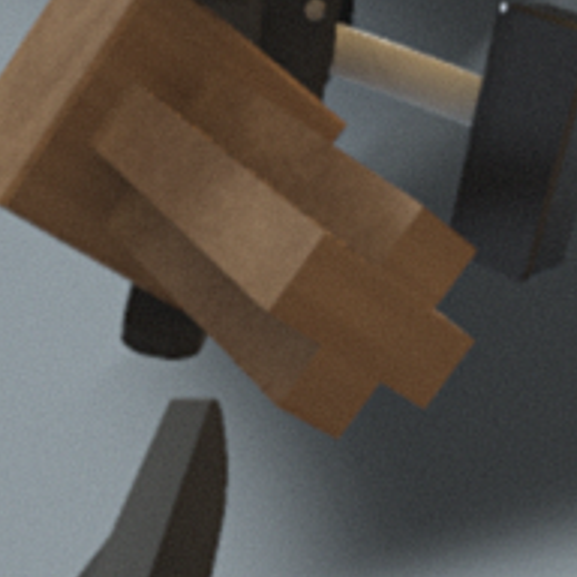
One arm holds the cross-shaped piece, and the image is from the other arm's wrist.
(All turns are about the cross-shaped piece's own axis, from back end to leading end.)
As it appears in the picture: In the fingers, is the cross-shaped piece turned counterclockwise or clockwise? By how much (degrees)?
30 degrees clockwise

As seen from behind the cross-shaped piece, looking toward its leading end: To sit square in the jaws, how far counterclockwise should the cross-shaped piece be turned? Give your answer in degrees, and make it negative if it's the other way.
-30

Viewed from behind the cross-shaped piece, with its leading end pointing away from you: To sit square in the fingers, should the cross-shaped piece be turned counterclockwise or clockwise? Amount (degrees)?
30 degrees clockwise
